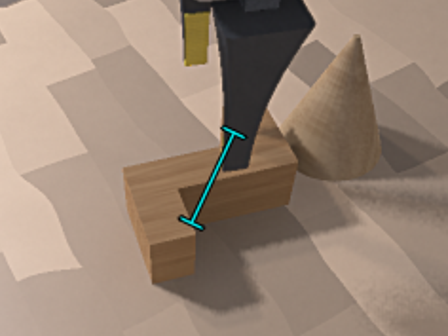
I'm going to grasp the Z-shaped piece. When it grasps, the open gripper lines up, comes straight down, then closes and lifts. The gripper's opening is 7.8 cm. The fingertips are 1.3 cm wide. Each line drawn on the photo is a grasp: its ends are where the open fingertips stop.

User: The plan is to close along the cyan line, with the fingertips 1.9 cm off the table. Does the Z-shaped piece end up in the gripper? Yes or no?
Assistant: No
